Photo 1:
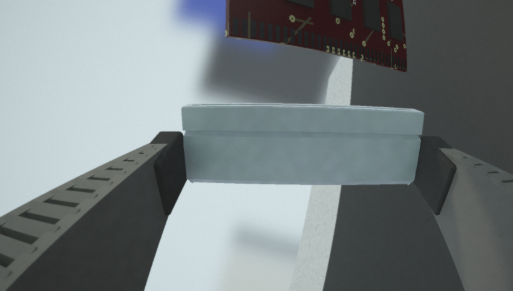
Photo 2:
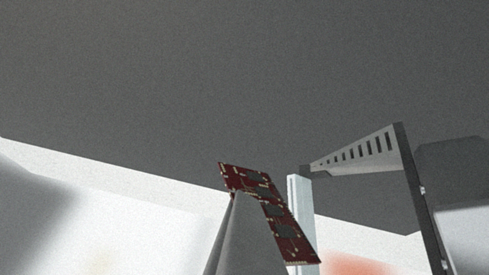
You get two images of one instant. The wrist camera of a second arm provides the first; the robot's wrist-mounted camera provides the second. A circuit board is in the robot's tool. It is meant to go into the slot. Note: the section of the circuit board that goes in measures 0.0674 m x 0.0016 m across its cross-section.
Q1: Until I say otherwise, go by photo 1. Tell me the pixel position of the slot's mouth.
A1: [307, 105]
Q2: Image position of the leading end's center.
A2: [344, 56]
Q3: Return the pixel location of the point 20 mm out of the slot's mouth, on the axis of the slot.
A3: [308, 36]
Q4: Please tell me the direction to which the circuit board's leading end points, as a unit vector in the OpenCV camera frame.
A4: [0.00, 0.99, 0.15]
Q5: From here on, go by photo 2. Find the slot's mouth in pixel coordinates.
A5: [294, 227]
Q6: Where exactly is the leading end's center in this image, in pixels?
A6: [289, 211]
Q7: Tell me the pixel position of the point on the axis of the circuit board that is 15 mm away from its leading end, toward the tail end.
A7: [272, 208]
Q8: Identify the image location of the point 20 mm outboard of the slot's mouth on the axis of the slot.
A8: [275, 225]
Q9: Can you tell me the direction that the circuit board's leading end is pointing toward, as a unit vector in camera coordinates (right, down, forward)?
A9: [0.79, 0.26, 0.56]
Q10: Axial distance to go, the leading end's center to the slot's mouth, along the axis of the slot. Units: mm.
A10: 14 mm
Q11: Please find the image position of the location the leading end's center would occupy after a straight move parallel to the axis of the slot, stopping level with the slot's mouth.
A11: [301, 213]
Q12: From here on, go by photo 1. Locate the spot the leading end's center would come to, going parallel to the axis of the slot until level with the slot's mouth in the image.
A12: [342, 109]
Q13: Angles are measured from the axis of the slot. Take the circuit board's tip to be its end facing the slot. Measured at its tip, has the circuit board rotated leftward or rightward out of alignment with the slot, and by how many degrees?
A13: Rightward, 2.1°
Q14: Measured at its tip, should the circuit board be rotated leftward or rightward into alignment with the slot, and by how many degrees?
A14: Leftward, 2.1°
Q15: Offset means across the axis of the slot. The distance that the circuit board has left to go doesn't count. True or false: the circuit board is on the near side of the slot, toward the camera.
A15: True
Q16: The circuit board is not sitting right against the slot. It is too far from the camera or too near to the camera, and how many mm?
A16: Too near to the camera, by 5 mm.
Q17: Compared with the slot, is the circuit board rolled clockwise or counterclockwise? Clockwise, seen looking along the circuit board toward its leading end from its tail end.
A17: Counterclockwise
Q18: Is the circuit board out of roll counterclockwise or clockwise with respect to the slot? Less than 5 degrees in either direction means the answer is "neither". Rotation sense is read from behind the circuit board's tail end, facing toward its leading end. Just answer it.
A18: Counterclockwise
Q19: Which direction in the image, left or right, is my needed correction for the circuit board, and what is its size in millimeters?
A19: Left, 10 mm
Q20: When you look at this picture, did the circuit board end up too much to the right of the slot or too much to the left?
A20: right
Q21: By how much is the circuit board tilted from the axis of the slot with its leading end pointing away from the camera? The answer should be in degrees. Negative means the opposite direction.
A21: -7.9
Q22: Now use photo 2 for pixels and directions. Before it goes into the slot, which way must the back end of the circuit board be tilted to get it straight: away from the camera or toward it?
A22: The back end must be tilted 8.0° toward the camera.
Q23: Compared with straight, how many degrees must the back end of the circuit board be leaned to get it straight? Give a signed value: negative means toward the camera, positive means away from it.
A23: -8.0°
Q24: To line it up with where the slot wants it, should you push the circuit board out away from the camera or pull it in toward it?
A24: Push out
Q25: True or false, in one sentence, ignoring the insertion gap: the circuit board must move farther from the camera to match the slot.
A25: True, it must move farther from the camera.
